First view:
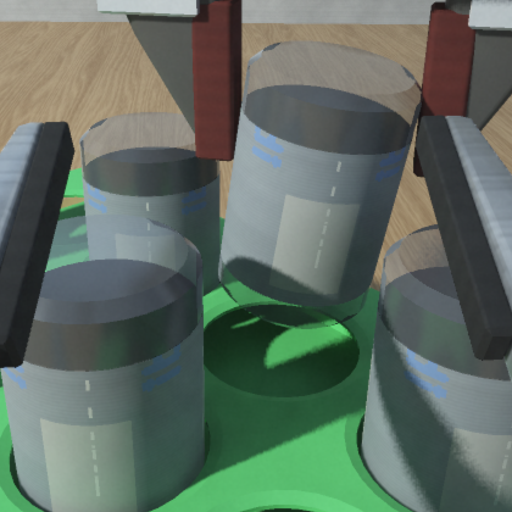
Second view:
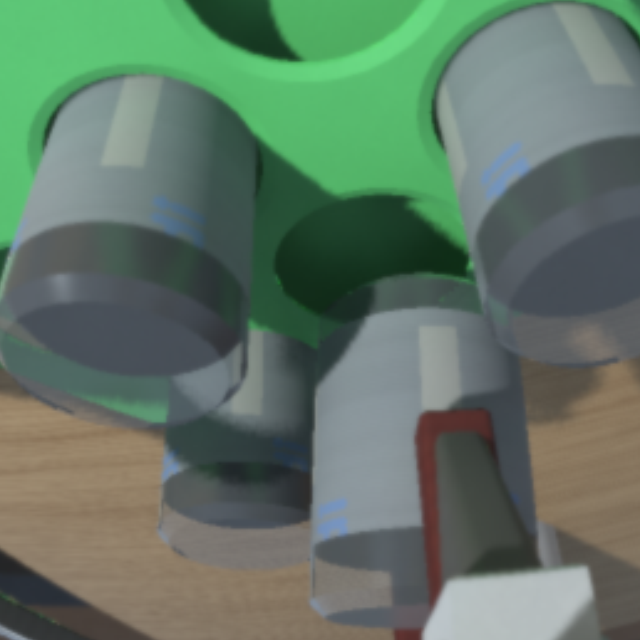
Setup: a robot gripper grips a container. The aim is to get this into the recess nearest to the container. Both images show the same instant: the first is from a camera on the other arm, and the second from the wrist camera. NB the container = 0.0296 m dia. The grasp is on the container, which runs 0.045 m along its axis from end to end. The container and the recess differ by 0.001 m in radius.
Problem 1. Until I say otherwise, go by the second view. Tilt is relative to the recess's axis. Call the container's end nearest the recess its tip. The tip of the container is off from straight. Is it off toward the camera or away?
toward
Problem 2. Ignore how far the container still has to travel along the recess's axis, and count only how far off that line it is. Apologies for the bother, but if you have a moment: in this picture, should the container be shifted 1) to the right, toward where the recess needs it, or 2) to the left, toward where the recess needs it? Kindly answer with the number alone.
2
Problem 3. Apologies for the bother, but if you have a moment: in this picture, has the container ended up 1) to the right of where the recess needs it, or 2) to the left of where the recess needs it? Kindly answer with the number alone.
1
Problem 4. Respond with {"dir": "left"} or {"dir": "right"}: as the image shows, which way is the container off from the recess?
{"dir": "right"}
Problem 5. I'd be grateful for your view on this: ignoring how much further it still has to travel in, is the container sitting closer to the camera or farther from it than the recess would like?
farther
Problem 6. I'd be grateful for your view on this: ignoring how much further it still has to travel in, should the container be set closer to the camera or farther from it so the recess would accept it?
closer
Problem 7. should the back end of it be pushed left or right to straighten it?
right
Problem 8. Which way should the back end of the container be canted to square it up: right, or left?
It should be canted right.
